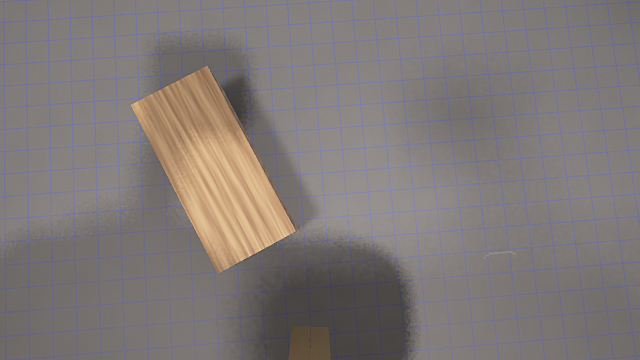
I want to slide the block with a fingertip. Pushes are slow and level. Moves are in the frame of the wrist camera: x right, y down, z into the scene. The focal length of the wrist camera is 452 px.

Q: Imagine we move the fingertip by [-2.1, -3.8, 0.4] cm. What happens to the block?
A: It slides along with almost no turn.
